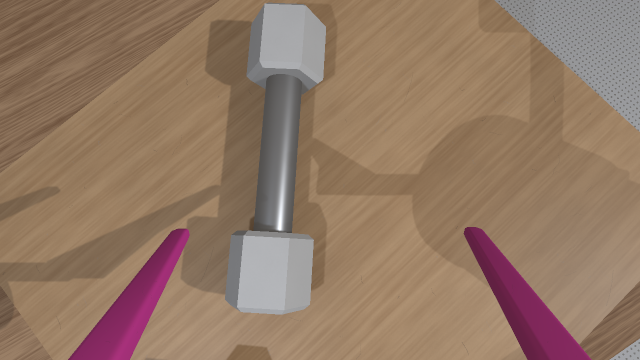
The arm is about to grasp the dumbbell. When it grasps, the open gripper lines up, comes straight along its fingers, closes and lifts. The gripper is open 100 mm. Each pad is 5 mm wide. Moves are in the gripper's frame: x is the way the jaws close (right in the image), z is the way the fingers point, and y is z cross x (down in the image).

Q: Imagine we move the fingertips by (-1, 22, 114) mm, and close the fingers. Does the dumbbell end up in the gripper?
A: Yes

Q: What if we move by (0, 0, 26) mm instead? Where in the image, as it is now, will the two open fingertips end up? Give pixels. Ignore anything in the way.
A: (208, 194) and (443, 193)

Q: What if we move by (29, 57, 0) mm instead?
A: (278, 334) and (505, 334)
